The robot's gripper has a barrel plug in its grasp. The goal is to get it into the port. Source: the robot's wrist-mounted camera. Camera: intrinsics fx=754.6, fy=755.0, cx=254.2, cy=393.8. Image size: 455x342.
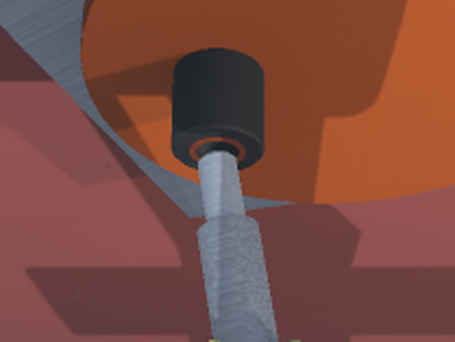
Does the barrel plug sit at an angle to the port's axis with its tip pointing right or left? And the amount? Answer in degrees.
left, 9°

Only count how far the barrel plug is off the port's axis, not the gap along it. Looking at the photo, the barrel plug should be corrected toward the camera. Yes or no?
No

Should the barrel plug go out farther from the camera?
Yes
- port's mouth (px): (217, 152)
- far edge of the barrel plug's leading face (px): (215, 164)
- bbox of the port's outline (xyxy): [196, 141, 239, 162]
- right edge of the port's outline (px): (239, 152)
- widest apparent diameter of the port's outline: 43 px
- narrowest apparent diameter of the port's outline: 22 px
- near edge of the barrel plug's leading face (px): (216, 150)
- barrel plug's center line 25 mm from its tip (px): (243, 325)
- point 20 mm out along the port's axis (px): (216, 284)
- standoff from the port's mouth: 1.8 mm
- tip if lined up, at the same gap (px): (217, 163)
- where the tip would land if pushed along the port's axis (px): (216, 145)
